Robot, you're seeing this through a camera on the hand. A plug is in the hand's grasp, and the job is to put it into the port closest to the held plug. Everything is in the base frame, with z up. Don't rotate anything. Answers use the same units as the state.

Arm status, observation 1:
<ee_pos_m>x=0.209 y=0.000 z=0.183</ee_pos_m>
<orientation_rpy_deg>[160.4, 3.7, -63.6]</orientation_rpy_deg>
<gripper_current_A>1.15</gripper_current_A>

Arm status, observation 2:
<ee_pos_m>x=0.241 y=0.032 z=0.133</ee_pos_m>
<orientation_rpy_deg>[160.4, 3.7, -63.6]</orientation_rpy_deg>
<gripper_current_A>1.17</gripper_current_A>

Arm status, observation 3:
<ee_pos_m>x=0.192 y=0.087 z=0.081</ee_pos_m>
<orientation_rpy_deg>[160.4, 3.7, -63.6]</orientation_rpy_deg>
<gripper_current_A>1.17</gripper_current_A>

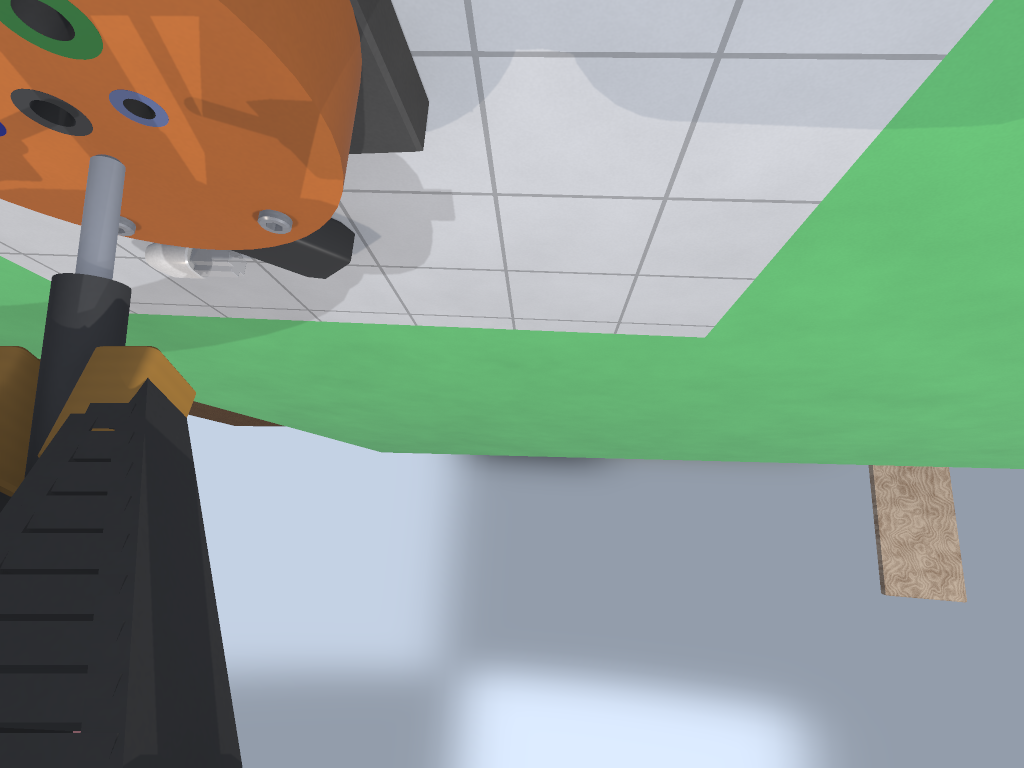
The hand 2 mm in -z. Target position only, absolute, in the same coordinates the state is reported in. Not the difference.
x=0.192 y=0.087 z=0.079
